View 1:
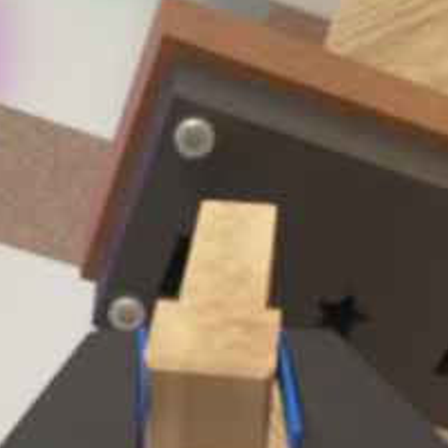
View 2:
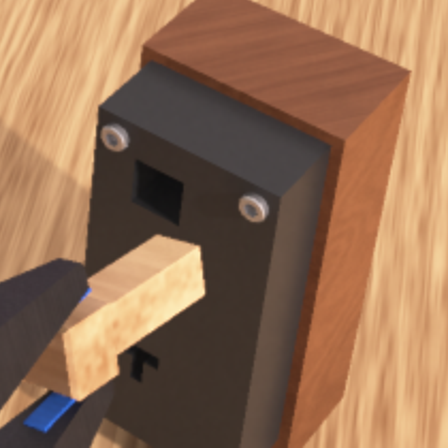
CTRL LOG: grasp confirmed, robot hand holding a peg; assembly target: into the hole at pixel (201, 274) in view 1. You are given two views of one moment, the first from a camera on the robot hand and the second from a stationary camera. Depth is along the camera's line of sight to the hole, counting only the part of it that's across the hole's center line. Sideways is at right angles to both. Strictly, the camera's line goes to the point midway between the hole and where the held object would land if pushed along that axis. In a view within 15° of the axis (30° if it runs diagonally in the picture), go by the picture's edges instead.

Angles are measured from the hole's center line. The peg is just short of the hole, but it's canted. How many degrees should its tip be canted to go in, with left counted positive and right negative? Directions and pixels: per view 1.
+9°
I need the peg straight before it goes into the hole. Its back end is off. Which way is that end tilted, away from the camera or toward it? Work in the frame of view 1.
Away from the camera.
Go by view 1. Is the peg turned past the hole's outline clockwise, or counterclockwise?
counterclockwise
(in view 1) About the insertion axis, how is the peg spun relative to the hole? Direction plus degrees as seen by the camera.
CCW 19°
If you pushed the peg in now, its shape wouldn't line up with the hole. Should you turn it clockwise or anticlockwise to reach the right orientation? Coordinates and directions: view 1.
Turn it clockwise.
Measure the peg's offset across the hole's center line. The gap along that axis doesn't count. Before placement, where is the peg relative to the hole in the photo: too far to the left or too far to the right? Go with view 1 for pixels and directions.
It's too far to the right.
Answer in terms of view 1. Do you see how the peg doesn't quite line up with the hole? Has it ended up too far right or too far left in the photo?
It's ended up too far right.
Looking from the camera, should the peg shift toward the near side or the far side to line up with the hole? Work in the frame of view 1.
Far side
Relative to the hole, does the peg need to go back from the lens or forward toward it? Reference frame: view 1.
Back from the lens, 15.1 mm.
